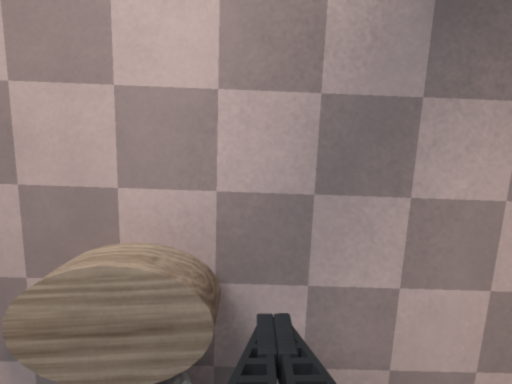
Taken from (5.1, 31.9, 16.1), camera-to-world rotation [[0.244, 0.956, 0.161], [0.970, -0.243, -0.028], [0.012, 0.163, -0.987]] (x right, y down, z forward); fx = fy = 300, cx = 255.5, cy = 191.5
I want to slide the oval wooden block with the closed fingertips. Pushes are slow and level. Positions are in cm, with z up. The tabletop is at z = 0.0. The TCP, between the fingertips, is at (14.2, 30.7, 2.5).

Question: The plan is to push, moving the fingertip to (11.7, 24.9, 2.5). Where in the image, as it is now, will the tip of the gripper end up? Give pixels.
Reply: (147, 307)

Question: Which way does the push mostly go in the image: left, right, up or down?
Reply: left

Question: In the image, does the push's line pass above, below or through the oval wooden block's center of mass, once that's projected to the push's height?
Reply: Above it

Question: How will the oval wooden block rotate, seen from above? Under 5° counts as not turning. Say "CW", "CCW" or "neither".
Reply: CCW

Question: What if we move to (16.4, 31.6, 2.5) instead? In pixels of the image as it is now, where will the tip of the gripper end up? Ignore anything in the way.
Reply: (301, 361)

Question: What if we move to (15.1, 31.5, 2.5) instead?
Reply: (292, 339)

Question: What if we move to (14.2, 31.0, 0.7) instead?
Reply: (276, 306)
